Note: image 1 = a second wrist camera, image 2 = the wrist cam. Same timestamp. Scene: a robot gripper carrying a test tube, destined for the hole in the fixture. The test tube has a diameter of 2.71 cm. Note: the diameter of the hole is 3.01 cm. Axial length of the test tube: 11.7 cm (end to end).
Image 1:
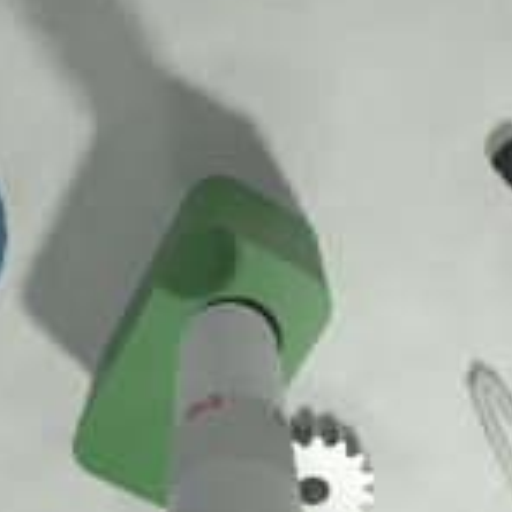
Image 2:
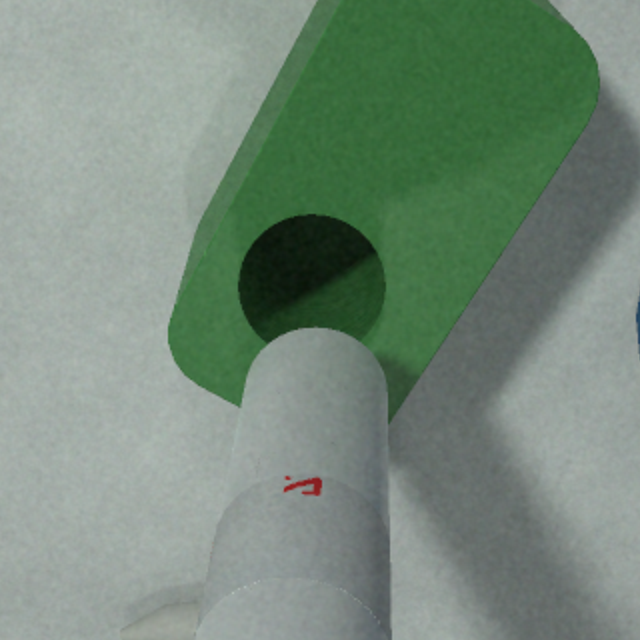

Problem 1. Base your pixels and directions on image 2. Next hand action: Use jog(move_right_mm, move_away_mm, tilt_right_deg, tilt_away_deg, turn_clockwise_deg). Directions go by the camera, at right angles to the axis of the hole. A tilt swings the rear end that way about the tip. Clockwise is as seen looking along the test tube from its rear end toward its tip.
jog(-1.5, -10.7, 2, -1, 0)
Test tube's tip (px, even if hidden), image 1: (228, 348)
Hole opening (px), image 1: (233, 342)
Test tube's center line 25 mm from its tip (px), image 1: (229, 384)
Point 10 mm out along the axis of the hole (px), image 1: (233, 355)
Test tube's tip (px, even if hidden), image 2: (316, 393)
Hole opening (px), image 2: (311, 288)
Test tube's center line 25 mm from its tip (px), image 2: (310, 452)
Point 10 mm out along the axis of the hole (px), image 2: (311, 305)
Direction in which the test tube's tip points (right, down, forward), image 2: [0.05, -0.56, 0.83]
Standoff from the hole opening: 29 mm
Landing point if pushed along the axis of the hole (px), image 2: (317, 338)
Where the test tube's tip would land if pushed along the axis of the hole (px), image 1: (229, 310)

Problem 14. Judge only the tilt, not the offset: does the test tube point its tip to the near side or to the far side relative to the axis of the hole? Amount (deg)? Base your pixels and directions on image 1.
1.5 degrees to the far side

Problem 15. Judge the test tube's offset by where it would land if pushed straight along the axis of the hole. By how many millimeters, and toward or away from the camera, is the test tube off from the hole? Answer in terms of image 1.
11 mm toward the camera.

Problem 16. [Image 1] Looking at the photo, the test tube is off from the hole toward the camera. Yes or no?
Yes
